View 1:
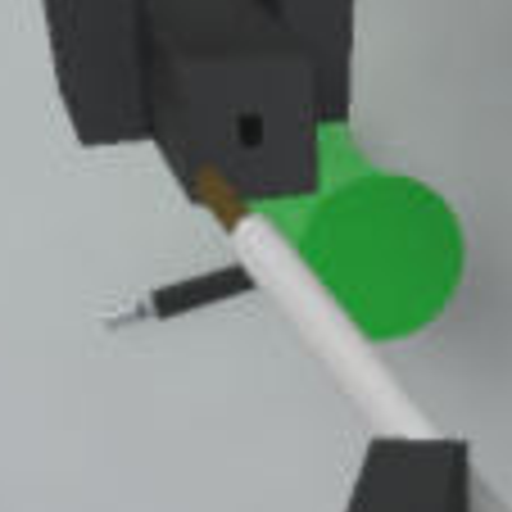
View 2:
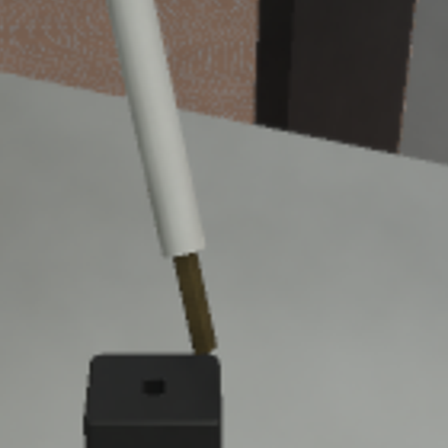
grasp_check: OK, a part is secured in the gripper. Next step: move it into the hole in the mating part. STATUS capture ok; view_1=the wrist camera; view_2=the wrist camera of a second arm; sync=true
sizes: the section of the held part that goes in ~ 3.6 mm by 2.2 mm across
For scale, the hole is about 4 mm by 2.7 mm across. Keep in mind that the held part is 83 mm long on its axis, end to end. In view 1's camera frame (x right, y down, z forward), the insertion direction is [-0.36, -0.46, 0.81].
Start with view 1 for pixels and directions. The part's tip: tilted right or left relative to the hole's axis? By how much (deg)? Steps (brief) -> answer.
Tip at [205, 180]
30 mm back along its center line: [320, 323]
If it were straight, that would be at [262, 269]
The difference has a component of 57.3 px right
At about 9.04 px/mm, that's 57.3 / 9.04 = 6.3 mm
Its back end leans asin(6.3 / 30) = 12° that way, so its tip points left
Answer: left, 12°
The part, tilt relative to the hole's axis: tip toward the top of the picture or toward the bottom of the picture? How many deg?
up, 16°
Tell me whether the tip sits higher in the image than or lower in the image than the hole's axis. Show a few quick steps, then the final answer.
Tip at [205, 180], hole at [251, 131]
Gap along the axis ≈ 2.5 mm
Pushed straight in, it lands at [201, 174]
Its miss has a component of 36.1 px toward the bottom of the picture
Scale that way ≈ 7.97 px/mm
Offset = 36.1 / 7.97 = 4.5 mm
Answer: lower
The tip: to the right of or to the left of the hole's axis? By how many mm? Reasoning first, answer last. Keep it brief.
Tip at [205, 180], hole at [251, 131]
Gap along the axis ≈ 2.5 mm
Pushed straight in, it lands at [201, 174]
Its miss has a component of 53.5 px left
Scale that way ≈ 8.2 px/mm
Offset = 53.5 / 8.2 = 6.5 mm
Answer: left, 6.5 mm
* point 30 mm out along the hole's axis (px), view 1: [312, 213]
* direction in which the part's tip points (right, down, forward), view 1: [-0.54, -0.63, 0.56]
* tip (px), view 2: [205, 350]
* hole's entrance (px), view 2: [154, 386]
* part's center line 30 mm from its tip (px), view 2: [151, 101]
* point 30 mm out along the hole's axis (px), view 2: [150, 142]
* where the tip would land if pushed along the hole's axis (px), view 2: [205, 368]
